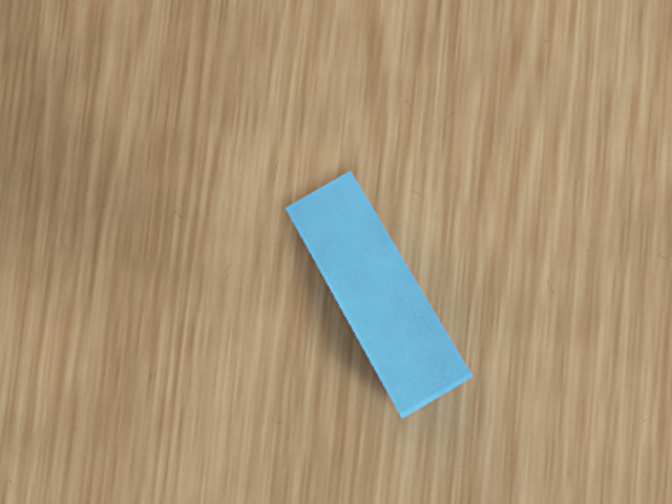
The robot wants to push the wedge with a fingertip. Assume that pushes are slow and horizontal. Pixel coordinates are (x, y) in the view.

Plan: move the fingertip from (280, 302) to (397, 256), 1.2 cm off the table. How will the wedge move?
It slides, and turns clockwise by about 45° (seen from above).
